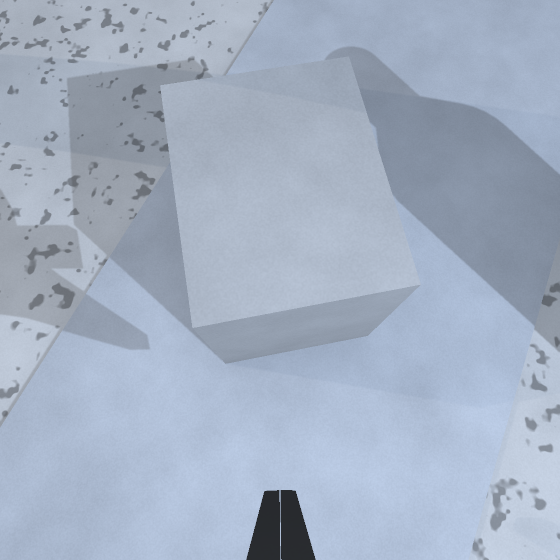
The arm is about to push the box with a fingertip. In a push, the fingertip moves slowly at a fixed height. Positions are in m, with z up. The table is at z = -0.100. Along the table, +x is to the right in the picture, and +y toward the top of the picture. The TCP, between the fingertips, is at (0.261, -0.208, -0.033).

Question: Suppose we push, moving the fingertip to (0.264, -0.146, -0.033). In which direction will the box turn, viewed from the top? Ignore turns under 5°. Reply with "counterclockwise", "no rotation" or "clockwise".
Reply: no rotation

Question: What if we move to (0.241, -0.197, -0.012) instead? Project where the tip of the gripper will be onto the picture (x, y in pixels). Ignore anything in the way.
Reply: (198, 462)
